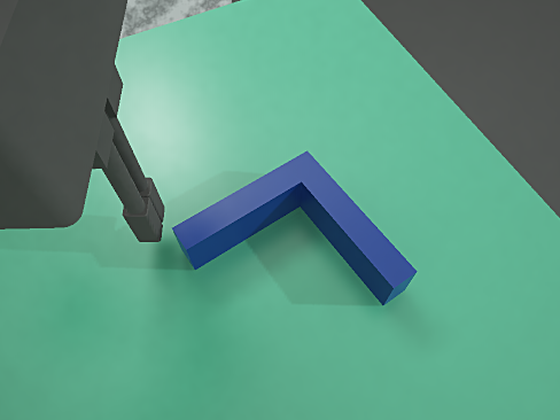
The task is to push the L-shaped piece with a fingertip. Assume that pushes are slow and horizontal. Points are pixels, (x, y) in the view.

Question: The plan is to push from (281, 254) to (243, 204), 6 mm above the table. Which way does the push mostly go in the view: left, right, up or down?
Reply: up

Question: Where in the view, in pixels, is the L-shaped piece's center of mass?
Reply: (297, 221)

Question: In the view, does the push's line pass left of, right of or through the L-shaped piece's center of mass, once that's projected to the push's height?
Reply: Left of it

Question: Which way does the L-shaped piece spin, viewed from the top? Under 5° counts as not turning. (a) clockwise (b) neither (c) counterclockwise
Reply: a
